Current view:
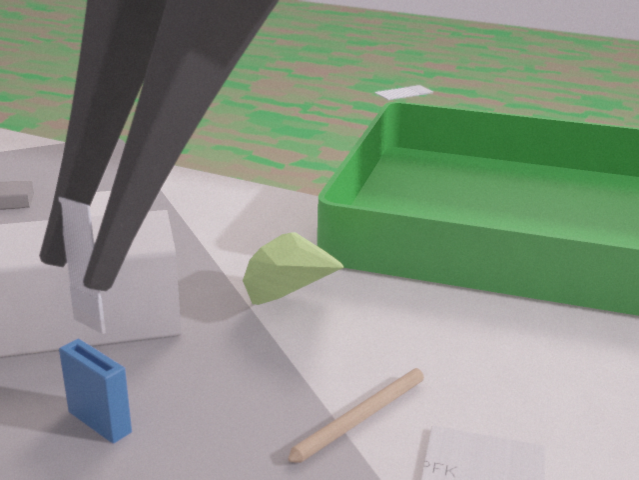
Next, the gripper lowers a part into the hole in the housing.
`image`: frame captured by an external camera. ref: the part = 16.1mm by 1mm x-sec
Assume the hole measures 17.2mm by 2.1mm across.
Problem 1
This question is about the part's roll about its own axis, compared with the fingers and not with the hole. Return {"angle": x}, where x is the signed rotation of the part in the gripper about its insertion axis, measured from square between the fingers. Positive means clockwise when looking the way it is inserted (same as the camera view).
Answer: {"angle": 7}
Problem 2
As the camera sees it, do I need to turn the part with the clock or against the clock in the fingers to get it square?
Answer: against
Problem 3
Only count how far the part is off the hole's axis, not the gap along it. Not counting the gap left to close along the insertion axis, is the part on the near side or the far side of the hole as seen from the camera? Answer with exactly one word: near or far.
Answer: near
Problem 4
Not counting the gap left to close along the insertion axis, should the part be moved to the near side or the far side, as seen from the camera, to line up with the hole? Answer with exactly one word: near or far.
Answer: far
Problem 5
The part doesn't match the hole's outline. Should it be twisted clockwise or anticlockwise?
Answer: anticlockwise
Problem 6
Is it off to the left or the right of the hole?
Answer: right
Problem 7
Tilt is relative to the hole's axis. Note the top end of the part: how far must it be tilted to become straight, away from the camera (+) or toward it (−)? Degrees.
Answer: -12°
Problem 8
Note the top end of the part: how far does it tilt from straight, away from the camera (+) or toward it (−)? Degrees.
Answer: 12°
